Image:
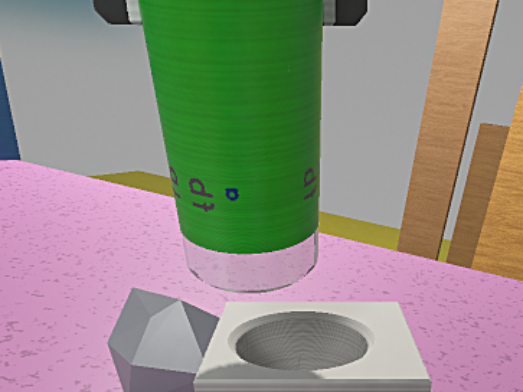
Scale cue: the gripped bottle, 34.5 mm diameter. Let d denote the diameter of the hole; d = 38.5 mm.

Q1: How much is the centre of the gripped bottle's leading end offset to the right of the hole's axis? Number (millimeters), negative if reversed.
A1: -12.6
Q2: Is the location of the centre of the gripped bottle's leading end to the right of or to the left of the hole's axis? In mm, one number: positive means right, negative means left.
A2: -12.6
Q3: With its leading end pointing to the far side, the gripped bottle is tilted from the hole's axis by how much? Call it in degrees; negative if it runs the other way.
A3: 13.0
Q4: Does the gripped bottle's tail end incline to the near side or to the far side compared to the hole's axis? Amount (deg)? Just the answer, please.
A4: Near side, 13.0°
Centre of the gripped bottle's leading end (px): (253, 262)
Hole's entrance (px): (301, 337)
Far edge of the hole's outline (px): (298, 313)
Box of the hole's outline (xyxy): [234, 313, 368, 367]
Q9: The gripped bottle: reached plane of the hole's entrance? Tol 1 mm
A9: No
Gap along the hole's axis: 21.4 mm
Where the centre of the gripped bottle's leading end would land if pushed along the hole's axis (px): (257, 337)
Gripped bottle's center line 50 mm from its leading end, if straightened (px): (238, 23)
